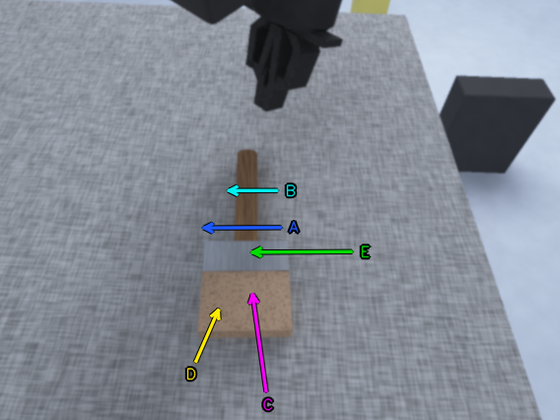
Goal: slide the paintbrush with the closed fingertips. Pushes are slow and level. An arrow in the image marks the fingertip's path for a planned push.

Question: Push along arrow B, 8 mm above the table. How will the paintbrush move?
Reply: It slides, and turns counterclockwise by about 20° (seen from above).
